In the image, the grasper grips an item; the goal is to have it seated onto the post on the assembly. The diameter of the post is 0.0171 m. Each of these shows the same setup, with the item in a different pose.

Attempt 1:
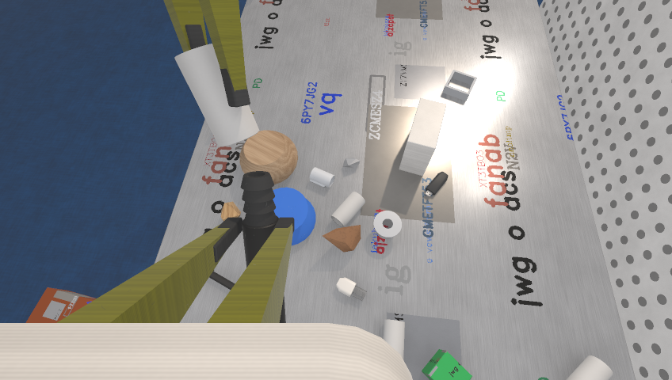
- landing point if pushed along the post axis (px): (242, 169)
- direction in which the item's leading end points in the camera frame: [0.31, 0.86, 0.40]

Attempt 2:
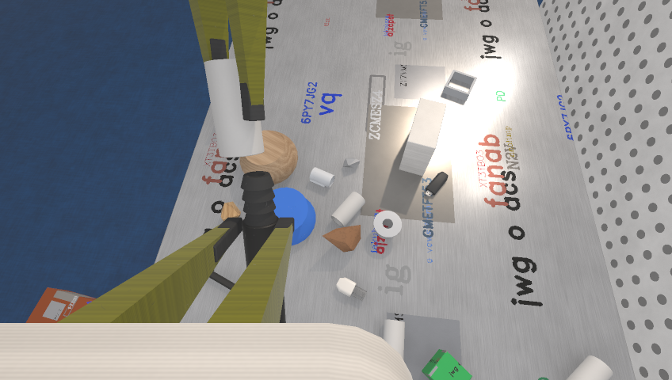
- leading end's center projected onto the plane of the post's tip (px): (244, 171)
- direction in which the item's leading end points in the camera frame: [0.06, 0.96, 0.28]

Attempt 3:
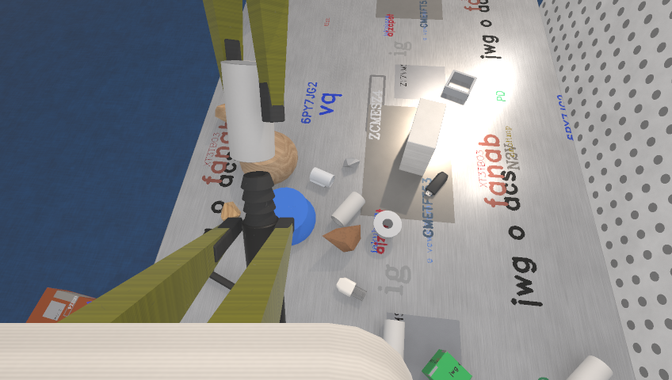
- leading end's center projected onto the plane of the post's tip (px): (254, 171)
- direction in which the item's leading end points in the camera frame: [-0.06, 0.89, 0.45]

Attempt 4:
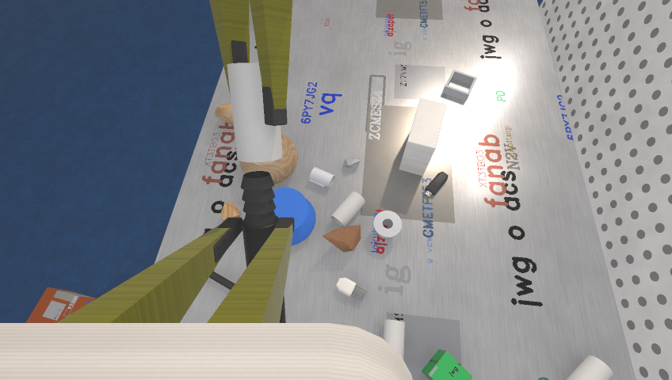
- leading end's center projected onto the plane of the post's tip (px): (261, 173)
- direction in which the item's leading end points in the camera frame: [0.01, 0.95, 0.31]

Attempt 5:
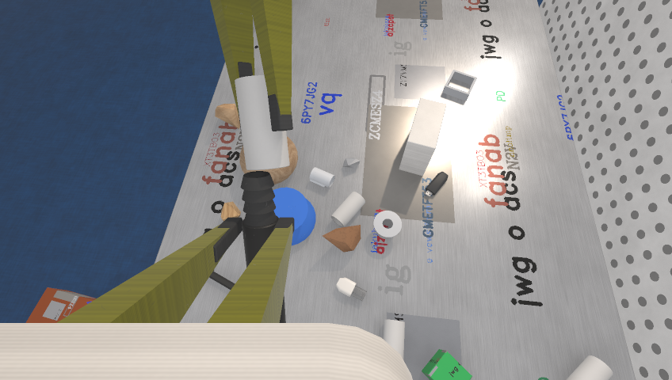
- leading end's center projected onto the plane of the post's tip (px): (268, 171)
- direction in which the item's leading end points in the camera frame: [0.08, 0.98, 0.17]

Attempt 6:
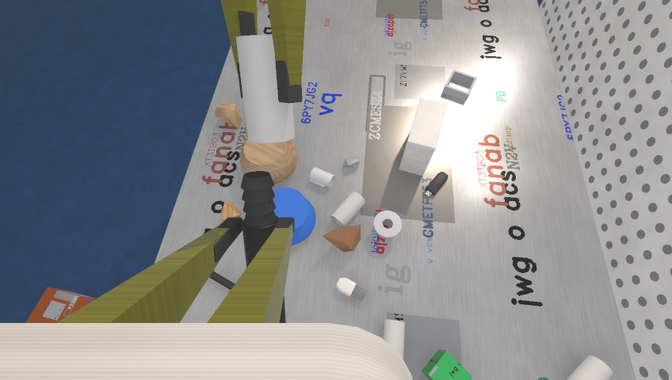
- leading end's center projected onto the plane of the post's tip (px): (274, 174)
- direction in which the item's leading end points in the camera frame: [0.01, 0.93, 0.37]

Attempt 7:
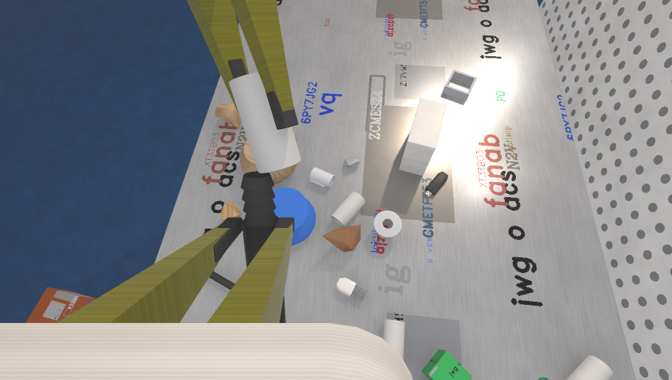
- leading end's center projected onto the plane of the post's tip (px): (280, 174)
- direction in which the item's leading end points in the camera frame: [0.25, 0.93, 0.26]

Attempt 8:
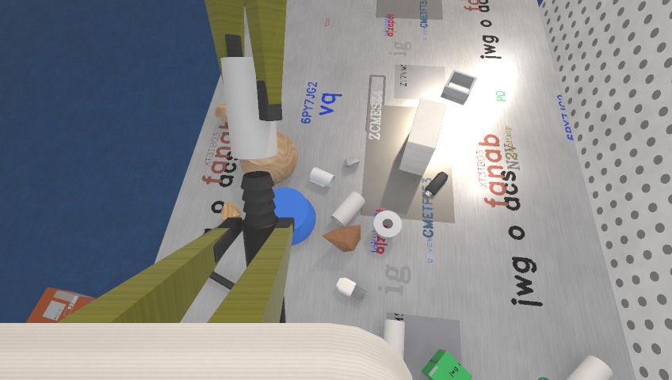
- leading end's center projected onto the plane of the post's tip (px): (256, 174)
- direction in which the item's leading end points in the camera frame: [0.00, 0.95, 0.32]
